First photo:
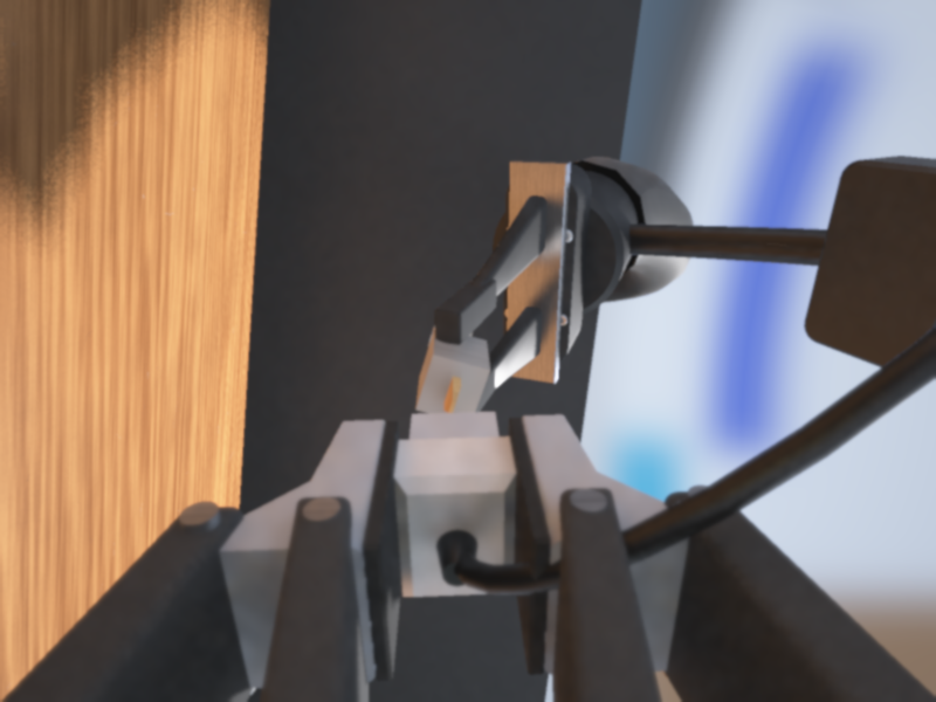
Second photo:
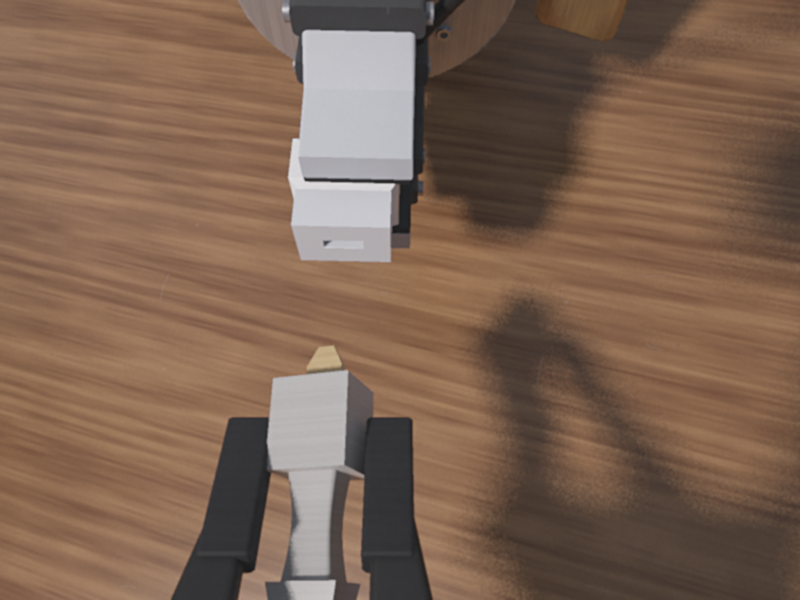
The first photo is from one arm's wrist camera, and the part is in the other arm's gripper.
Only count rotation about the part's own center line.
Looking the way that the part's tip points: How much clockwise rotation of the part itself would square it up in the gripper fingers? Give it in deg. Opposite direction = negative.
18
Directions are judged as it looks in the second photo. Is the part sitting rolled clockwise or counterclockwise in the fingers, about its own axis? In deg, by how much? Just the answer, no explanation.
18° counterclockwise
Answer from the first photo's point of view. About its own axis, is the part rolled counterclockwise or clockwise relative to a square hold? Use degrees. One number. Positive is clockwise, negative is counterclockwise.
18
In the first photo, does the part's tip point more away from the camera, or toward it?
toward
